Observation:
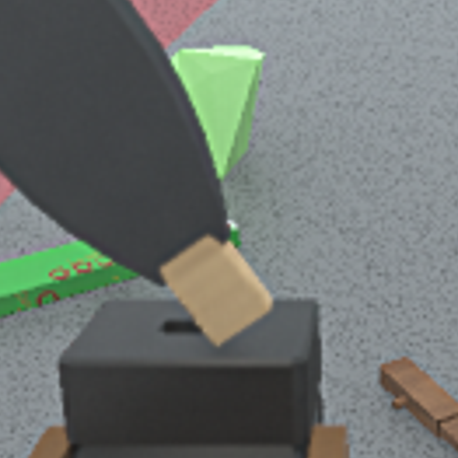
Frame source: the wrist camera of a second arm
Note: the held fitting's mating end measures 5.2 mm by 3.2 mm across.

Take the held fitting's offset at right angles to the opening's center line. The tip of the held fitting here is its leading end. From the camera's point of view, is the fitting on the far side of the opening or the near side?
The near side

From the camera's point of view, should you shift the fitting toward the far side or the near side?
The far side

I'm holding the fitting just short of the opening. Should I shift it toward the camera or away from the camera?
I should shift it away from the camera.

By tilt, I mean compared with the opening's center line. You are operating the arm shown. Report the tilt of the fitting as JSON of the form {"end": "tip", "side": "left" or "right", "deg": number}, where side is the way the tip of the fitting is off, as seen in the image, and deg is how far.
{"end": "tip", "side": "right", "deg": 34}

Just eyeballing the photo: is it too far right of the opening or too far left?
It's too far right.
